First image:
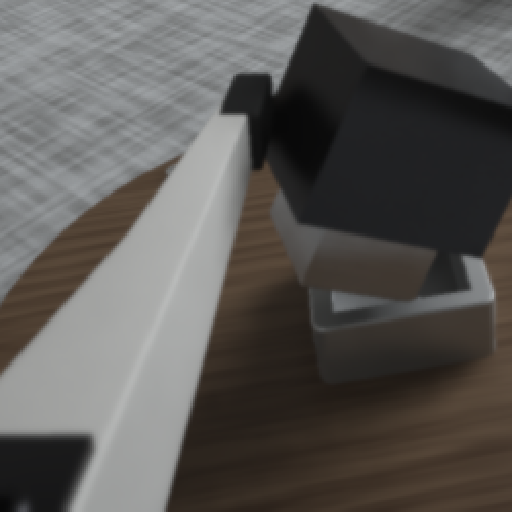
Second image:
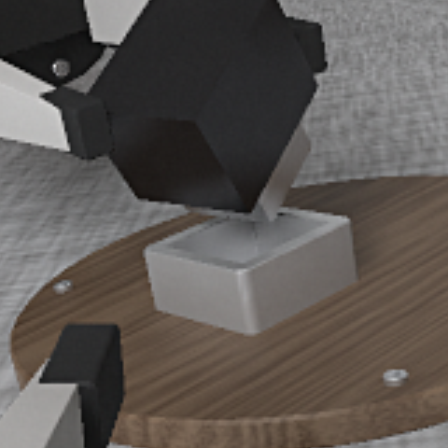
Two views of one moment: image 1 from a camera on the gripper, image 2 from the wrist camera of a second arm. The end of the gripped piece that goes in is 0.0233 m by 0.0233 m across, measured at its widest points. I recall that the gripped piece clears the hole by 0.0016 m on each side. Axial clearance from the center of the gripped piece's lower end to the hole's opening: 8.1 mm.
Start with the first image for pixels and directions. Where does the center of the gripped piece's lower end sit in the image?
(337, 259)

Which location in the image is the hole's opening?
(392, 252)

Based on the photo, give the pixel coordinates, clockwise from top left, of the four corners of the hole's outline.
(323, 219), (443, 201), (470, 288), (333, 311)

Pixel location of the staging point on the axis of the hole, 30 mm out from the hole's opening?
(380, 130)

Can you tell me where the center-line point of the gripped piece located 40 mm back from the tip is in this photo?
(422, 71)

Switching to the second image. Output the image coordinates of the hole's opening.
(246, 233)

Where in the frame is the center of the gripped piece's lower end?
(251, 181)

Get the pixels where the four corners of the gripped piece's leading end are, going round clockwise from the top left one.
(232, 141), (310, 149), (272, 223), (192, 212)

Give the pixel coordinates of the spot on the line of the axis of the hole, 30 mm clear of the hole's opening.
(223, 104)

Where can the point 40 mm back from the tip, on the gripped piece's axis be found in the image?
(180, 58)

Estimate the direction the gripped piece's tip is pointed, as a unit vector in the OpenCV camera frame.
[0.32, 0.60, 0.73]

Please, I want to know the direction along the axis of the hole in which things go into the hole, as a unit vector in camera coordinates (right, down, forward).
[0.14, 0.93, 0.33]

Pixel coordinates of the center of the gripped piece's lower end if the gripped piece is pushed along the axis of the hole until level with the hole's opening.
(257, 213)

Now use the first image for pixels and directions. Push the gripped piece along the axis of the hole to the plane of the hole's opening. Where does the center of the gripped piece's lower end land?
(342, 290)

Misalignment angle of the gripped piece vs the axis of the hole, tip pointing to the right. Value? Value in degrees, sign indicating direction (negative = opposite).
-29

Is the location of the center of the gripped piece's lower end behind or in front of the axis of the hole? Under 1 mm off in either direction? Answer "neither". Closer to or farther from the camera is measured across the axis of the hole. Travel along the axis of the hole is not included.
In front

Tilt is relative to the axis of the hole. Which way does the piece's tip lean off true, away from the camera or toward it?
Toward

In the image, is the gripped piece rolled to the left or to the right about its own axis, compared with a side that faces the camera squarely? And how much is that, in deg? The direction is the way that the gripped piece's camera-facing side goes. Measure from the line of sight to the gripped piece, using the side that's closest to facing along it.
Right, 31 degrees

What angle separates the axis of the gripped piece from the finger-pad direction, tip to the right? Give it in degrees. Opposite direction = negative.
-24

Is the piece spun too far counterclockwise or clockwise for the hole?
Counterclockwise

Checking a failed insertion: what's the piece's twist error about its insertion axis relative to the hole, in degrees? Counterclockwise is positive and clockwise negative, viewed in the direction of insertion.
12°

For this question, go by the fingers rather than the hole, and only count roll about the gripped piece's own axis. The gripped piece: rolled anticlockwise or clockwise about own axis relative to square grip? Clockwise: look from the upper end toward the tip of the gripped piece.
Anticlockwise

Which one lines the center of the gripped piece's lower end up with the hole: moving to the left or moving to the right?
Right

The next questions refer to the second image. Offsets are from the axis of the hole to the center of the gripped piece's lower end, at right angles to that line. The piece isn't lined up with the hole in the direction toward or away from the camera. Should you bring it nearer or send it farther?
Nearer

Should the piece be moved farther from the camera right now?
No
